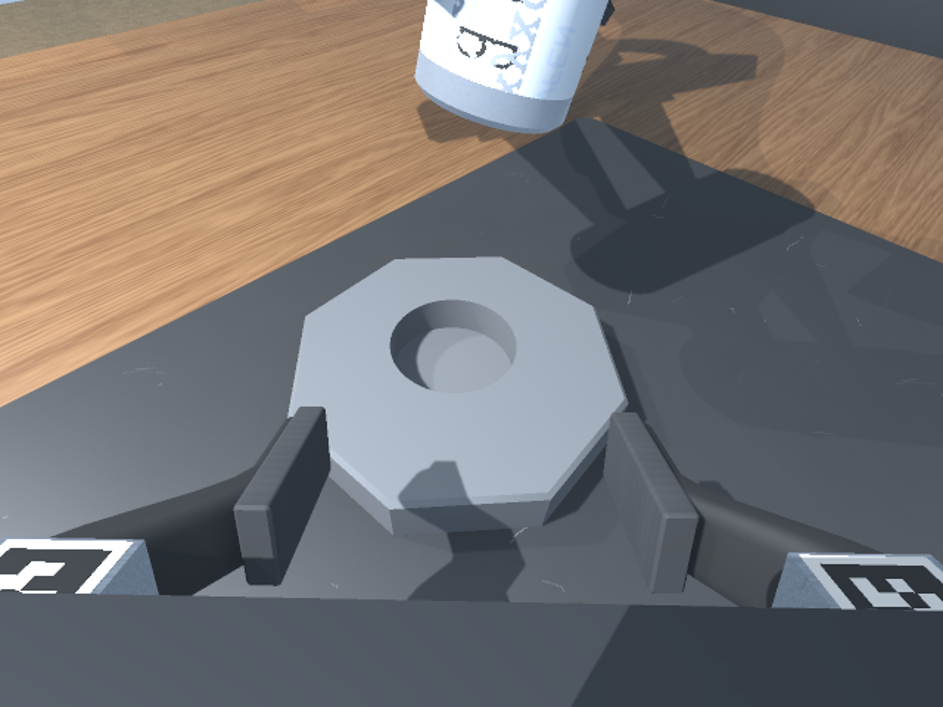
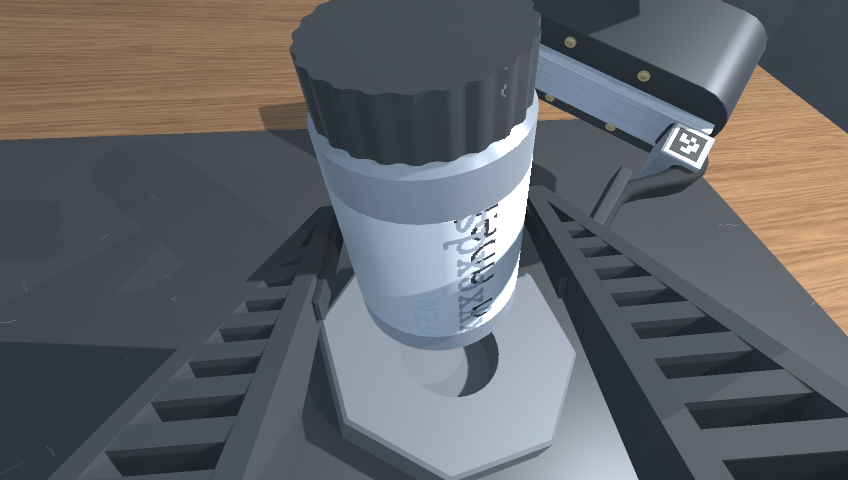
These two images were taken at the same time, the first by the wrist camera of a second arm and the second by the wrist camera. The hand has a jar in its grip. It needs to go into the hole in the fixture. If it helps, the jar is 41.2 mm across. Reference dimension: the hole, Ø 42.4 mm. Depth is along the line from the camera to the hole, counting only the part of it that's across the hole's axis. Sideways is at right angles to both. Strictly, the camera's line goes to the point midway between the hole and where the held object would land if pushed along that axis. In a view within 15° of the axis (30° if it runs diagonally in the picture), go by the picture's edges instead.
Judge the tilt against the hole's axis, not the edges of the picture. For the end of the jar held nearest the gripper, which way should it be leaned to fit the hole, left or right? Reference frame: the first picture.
left

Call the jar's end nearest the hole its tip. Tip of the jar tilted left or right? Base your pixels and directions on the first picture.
Left

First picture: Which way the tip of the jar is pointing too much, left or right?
It points too much to the left.

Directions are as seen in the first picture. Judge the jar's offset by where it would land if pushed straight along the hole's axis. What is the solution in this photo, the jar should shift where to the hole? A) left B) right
A

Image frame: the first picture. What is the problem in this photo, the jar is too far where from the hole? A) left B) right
B

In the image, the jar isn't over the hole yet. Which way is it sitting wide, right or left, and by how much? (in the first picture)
Right, 7 mm

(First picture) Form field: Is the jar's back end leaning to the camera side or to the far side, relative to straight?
The back end leans 7° to the far side.

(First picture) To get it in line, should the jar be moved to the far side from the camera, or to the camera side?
To the camera side, 24 mm.
